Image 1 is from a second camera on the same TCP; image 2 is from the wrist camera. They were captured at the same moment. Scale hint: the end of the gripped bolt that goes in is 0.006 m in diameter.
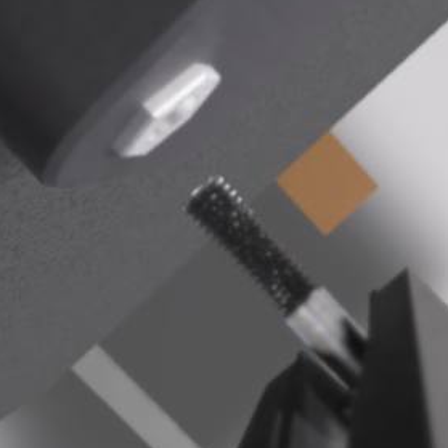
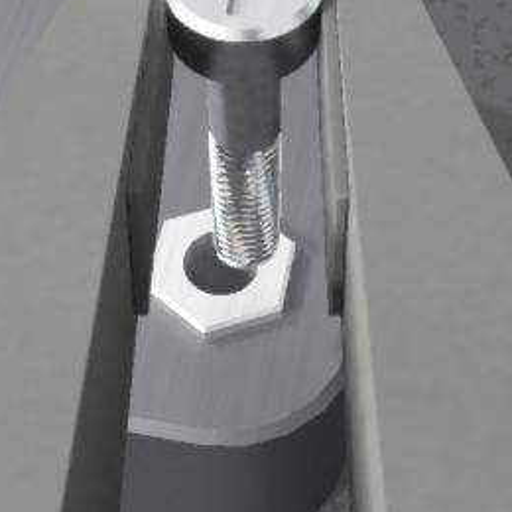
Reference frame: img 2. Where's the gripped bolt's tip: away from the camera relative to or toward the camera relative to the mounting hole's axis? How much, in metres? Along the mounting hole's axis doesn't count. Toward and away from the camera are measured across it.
0.003 m toward
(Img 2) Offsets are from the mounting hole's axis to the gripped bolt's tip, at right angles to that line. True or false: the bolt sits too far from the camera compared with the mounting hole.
False
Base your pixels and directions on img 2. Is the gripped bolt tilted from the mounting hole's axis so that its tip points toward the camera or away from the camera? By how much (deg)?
0°
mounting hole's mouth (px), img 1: (173, 118)
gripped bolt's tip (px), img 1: (199, 190)
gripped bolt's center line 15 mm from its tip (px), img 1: (291, 290)
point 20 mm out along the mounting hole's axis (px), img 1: (295, 251)
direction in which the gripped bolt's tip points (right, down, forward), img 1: [-0.66, -0.73, -0.18]
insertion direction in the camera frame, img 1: [-0.66, -0.73, -0.18]
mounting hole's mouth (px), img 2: (221, 262)
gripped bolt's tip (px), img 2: (246, 242)
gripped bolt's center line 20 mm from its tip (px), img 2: (245, 101)
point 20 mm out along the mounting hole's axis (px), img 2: (216, 132)
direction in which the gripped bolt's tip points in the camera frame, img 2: [-0.02, 0.66, 0.75]
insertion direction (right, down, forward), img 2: [-0.02, 0.66, 0.75]
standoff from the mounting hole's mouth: 0.008 m
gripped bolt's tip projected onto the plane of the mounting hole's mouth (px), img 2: (247, 289)
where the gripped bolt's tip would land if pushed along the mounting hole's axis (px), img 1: (149, 136)
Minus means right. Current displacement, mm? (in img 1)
3 mm
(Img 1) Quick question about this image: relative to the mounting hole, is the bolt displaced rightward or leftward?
It's displaced leftward.
